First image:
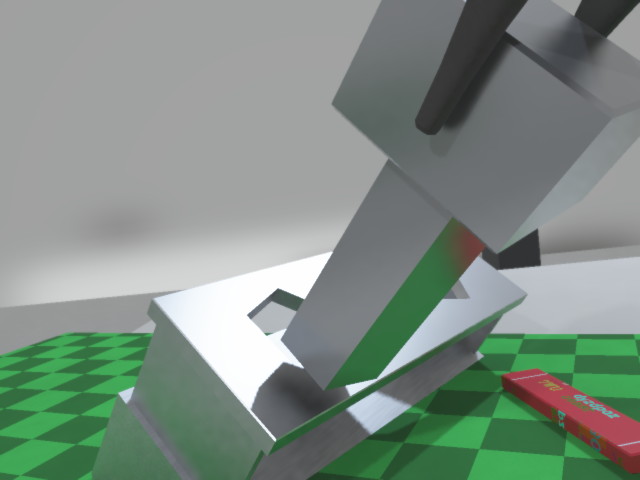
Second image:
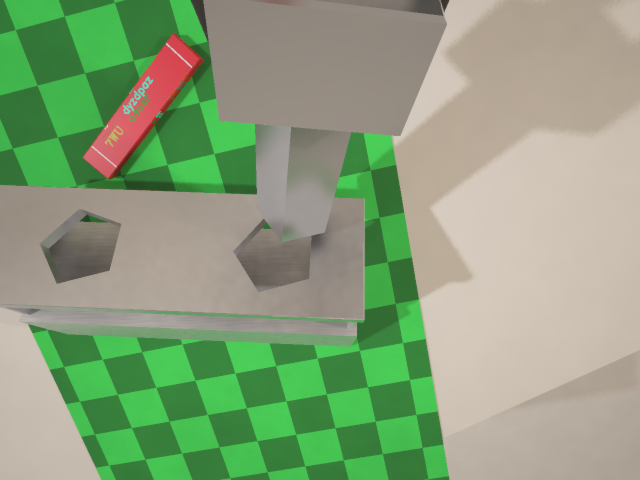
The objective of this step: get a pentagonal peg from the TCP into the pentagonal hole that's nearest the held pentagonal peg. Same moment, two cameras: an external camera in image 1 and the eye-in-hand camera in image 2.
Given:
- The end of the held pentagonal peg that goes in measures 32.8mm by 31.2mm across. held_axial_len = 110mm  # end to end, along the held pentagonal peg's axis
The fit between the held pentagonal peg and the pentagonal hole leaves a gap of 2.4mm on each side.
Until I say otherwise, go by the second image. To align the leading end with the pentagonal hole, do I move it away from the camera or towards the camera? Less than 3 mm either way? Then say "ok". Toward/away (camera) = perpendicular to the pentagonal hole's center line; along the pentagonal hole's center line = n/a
towards
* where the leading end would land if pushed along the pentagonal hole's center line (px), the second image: x=295, y=220
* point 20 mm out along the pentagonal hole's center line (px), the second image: x=270, y=236
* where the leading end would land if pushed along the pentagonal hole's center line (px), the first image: x=319, y=367

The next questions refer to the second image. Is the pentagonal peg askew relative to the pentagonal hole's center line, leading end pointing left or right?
left

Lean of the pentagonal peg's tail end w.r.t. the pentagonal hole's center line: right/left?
right
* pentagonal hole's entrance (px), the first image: x=301, y=326
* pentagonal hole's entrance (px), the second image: x=275, y=253
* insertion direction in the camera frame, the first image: [-0.38, 0.79, 0.47]
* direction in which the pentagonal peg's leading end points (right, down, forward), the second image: [-0.12, 0.49, 0.87]

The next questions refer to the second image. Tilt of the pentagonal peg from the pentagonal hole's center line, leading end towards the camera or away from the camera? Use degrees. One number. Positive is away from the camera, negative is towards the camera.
-5

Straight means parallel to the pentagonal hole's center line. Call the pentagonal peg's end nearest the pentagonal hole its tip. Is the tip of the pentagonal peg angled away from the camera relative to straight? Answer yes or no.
no
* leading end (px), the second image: x=294, y=212
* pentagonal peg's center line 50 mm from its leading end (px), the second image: x=304, y=135
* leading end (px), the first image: x=331, y=346
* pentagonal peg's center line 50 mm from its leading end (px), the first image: x=407, y=236

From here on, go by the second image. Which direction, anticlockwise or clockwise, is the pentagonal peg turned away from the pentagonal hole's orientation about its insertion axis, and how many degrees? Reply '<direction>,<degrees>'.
anticlockwise,2

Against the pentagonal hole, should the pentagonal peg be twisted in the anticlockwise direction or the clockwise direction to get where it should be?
clockwise

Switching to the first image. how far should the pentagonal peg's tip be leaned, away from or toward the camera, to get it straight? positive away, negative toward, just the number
-9°

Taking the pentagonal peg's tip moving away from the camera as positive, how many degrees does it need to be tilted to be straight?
-9°

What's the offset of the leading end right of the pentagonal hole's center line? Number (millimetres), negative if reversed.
+12
